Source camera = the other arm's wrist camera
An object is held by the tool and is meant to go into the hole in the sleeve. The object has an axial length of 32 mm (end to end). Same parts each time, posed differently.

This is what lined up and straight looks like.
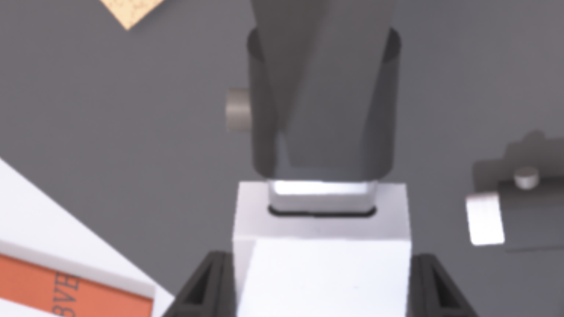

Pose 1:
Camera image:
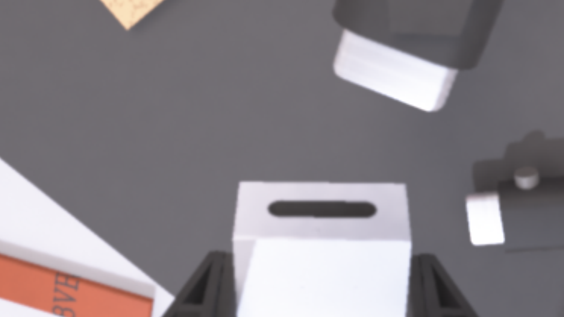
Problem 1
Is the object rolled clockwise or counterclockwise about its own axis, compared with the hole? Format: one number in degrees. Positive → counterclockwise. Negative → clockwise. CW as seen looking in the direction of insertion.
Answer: -15
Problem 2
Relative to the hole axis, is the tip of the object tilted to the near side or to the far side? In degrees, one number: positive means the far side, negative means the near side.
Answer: -3
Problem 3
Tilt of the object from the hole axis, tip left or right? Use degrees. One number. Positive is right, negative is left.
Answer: -15
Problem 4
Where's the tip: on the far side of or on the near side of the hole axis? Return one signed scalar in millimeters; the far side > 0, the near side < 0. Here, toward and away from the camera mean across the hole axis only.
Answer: -0.1

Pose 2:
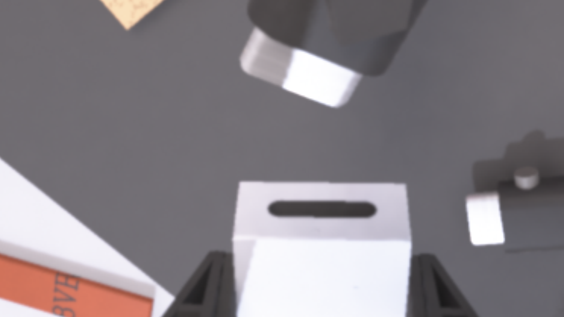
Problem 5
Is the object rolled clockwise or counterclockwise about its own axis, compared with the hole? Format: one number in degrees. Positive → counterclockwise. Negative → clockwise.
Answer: 0
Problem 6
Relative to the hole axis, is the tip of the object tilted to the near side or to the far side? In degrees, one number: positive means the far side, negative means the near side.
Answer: +3
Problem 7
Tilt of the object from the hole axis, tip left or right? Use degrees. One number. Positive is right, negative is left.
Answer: -24
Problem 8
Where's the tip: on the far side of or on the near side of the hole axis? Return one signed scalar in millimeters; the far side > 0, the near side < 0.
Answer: +0.4

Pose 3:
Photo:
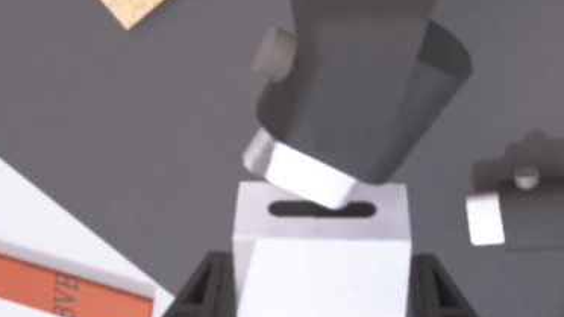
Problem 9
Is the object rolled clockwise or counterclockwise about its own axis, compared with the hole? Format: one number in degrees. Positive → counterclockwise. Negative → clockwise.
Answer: 0
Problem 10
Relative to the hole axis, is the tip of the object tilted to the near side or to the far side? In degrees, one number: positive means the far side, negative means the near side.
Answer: +1
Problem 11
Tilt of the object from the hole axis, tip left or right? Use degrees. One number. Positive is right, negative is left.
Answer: -29
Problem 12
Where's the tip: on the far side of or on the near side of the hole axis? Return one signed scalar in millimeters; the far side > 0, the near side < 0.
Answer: -9.3
